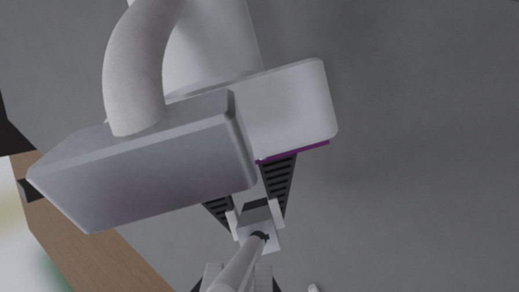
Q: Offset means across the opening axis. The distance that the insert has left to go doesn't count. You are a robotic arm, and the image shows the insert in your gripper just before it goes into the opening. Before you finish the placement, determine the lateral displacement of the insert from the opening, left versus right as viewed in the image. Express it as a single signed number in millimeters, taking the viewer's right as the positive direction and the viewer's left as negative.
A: -2.1 mm
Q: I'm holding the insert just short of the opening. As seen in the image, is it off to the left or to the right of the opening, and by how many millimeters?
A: To the left, 2.1 mm
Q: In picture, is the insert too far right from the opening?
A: No
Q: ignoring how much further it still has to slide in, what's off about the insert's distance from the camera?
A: it's too far
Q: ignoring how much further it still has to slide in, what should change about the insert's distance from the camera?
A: make it closer
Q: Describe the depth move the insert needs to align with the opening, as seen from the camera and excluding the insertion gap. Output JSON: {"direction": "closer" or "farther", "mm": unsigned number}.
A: {"direction": "closer", "mm": 2.5}
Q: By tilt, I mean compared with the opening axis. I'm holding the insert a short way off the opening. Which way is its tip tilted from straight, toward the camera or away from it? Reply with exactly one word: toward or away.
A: away
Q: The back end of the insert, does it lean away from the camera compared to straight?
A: No
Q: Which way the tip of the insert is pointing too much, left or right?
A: It points too much to the right.
